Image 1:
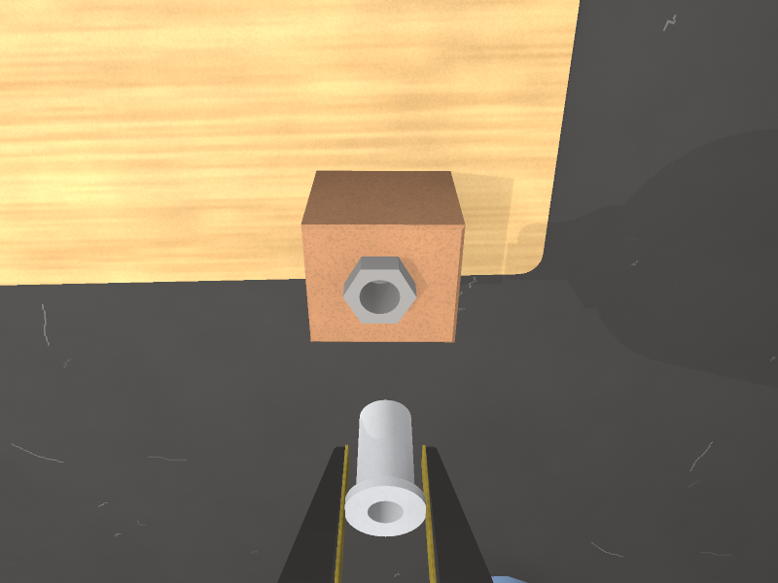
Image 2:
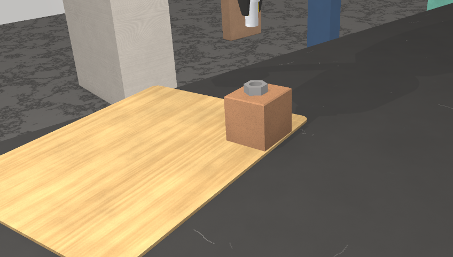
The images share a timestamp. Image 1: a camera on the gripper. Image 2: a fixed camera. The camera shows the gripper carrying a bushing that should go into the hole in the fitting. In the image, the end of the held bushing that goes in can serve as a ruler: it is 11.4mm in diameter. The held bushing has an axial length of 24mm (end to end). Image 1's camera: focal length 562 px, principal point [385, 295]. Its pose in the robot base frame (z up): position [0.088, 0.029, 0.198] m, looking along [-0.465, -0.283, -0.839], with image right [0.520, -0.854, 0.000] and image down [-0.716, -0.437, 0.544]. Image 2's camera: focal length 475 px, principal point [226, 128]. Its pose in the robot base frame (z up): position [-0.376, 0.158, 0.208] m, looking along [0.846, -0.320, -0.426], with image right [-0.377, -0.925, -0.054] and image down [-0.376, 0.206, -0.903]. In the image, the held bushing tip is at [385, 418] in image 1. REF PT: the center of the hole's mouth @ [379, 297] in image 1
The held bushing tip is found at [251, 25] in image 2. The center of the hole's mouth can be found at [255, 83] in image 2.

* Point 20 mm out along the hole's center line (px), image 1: [379, 336]
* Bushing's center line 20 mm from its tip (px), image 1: [385, 495]
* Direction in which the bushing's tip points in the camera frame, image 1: [0.00, -0.56, 0.83]
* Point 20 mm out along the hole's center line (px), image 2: [254, 63]
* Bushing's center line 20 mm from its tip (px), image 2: [251, 2]
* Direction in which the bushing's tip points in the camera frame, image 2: [0.04, 0.90, 0.43]
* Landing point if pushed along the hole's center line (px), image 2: [253, 82]
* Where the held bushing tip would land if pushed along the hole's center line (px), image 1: [385, 288]
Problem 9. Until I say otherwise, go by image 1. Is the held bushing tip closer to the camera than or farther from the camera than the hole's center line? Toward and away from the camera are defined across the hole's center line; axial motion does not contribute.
Closer
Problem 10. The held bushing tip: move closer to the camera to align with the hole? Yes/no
No
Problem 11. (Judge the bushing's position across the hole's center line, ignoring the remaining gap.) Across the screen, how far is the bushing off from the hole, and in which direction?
2 mm to the right
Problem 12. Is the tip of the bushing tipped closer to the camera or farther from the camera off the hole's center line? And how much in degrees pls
Closer, 1°
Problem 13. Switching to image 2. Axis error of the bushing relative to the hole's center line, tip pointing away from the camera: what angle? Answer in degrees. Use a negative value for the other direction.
+1
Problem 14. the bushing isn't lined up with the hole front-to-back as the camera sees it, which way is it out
back, away from the camera
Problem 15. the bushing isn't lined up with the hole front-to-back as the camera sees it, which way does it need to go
forward, toward the camera
